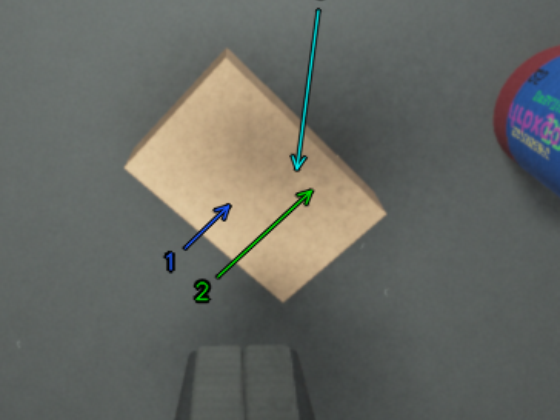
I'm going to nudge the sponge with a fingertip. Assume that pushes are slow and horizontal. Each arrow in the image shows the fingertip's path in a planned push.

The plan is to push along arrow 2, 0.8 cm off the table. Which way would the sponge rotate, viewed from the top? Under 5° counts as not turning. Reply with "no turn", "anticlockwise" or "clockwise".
anticlockwise
